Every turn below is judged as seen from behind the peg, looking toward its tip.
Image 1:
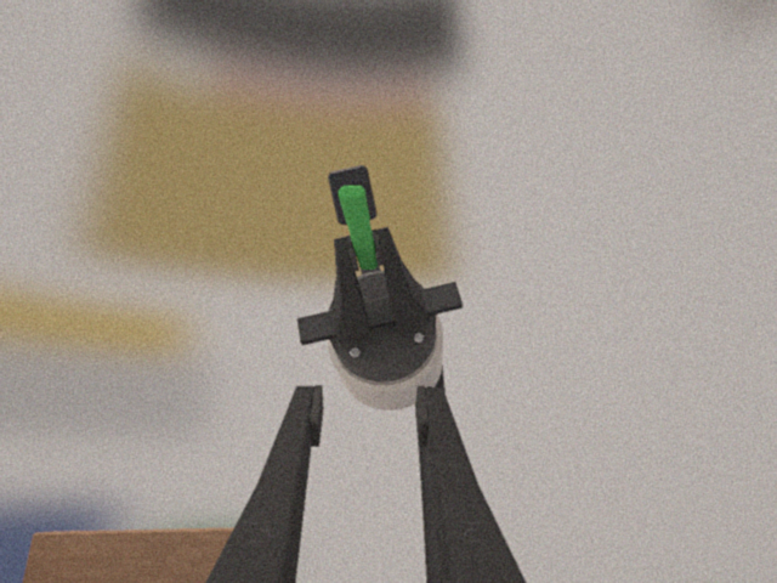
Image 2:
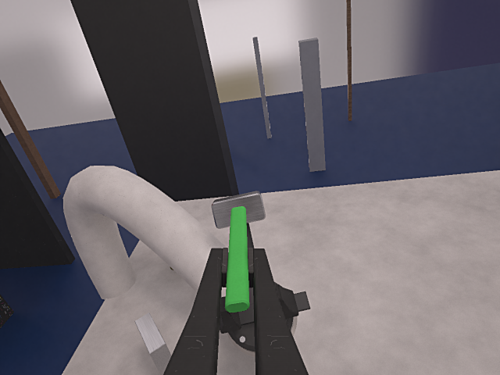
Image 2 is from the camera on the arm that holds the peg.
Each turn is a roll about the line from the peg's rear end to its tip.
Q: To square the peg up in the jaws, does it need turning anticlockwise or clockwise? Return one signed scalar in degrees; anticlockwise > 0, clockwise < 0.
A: -11
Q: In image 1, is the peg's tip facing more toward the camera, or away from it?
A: toward
